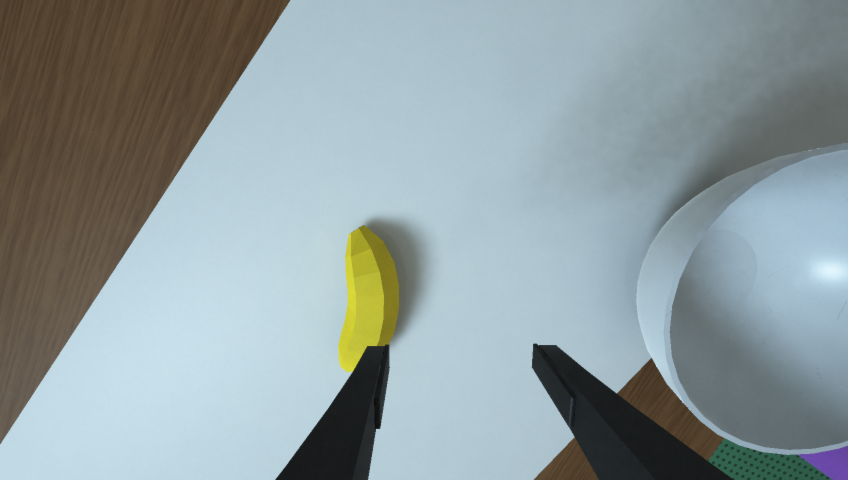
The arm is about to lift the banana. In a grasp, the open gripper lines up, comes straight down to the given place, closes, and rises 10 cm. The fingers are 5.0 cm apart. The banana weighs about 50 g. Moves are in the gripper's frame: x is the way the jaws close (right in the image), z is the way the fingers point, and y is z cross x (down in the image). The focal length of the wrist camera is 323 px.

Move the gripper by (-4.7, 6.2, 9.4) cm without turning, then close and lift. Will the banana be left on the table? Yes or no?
Yes
